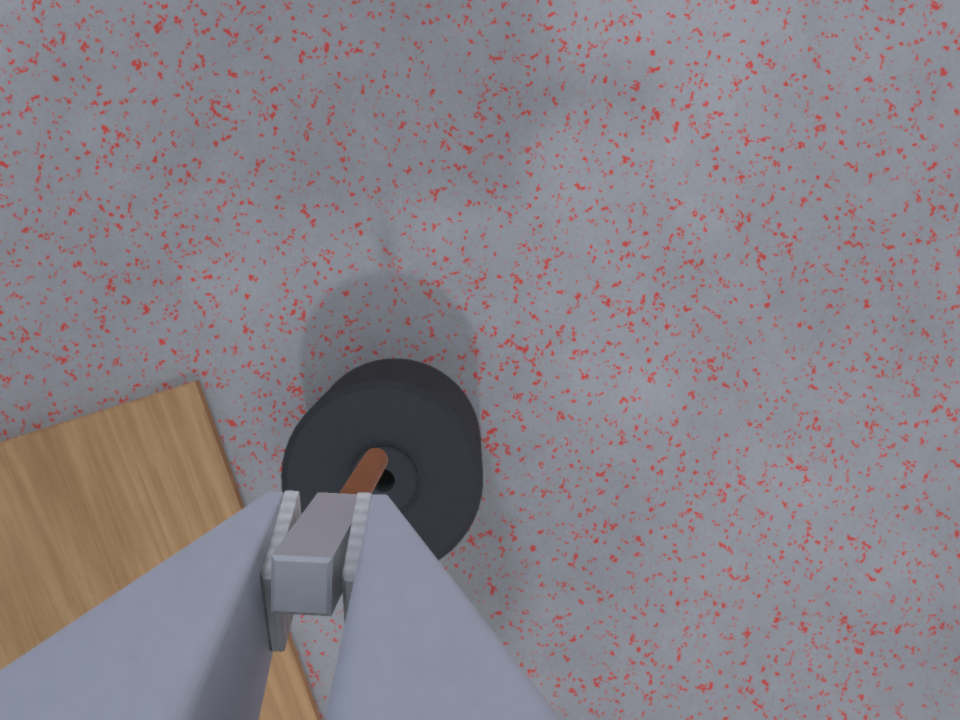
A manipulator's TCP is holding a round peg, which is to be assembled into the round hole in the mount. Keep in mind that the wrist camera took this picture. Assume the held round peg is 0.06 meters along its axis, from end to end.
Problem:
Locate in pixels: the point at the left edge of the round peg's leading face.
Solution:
(363, 459)

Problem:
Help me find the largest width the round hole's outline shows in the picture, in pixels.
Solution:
24 px

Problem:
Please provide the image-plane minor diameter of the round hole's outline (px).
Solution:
23 px

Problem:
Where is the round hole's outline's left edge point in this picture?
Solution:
(371, 480)

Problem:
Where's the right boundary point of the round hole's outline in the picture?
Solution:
(394, 480)

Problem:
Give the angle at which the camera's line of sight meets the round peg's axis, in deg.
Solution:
16°

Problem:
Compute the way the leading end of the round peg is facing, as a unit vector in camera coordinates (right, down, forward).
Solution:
[0.03, -0.13, 0.99]

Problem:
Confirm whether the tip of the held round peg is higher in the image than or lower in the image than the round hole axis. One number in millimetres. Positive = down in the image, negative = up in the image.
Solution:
-9.0

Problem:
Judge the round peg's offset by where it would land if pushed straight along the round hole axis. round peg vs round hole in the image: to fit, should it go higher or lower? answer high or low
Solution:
low

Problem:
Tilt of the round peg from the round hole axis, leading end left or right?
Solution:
Right

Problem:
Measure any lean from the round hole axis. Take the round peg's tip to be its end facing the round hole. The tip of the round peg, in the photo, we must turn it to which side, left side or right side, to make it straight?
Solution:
left
